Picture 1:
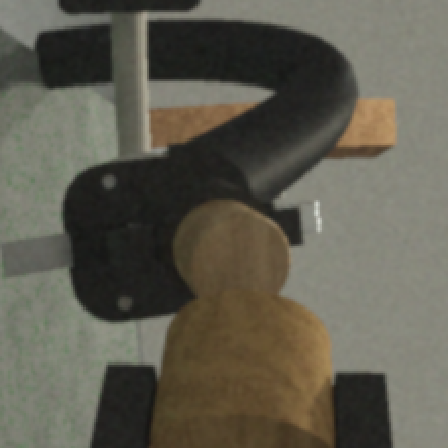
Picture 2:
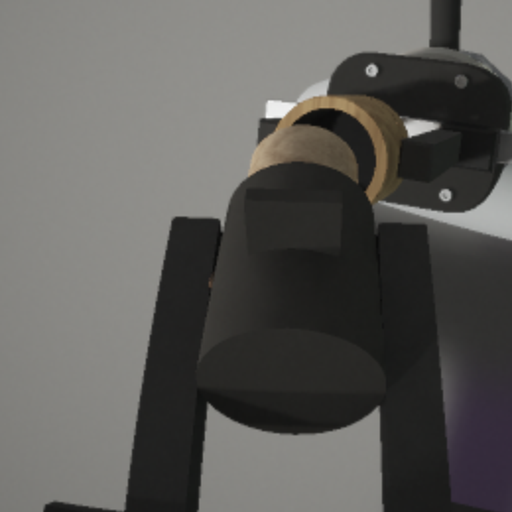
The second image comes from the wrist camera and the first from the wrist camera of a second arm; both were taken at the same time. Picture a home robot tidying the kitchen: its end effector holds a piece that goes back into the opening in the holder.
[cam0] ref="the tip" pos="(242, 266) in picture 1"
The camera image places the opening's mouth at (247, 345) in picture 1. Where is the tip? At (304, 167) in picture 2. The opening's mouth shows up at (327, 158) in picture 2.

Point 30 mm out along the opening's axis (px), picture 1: (255, 236)
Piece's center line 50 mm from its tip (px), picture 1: (190, 218)
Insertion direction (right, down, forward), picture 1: [0.03, 0.74, -0.68]
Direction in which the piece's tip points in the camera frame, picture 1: [0.40, 0.31, -0.86]
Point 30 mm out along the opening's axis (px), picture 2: (274, 173)
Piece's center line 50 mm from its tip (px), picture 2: (291, 368)
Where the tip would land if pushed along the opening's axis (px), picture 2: (335, 158)
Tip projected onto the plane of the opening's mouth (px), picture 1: (235, 344)

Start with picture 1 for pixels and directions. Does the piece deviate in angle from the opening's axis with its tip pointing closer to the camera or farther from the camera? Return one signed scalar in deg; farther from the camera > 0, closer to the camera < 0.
-30

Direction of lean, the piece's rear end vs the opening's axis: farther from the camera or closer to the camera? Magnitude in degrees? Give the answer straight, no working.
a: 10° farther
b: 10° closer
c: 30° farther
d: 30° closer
c

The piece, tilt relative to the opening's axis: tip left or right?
Right

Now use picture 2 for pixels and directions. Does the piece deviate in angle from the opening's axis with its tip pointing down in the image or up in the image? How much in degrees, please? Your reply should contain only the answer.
Up, 33°

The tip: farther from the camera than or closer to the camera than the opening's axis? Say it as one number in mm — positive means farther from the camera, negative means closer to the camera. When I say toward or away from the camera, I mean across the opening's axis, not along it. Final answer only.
-2
